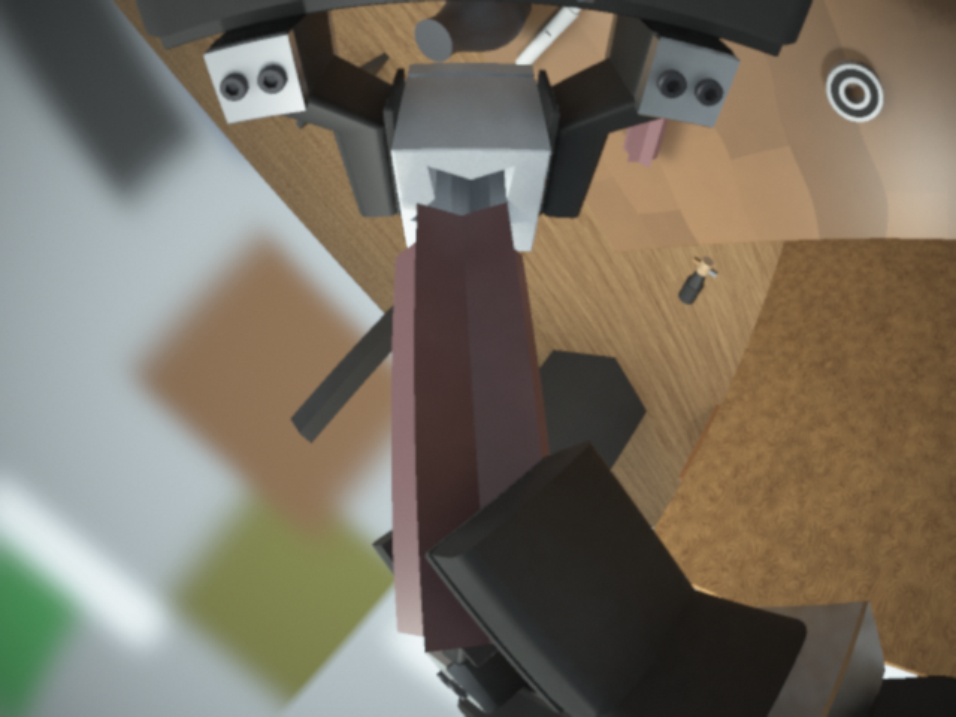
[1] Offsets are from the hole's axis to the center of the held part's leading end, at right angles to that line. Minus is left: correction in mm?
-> 2 mm
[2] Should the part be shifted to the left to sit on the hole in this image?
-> No
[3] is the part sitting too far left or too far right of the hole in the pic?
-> too far left
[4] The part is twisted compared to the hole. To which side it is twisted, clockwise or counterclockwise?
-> Clockwise
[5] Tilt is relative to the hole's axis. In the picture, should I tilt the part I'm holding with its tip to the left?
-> No
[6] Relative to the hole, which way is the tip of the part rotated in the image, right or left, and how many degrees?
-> Left, 3 degrees
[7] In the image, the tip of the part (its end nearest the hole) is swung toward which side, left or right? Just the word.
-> left
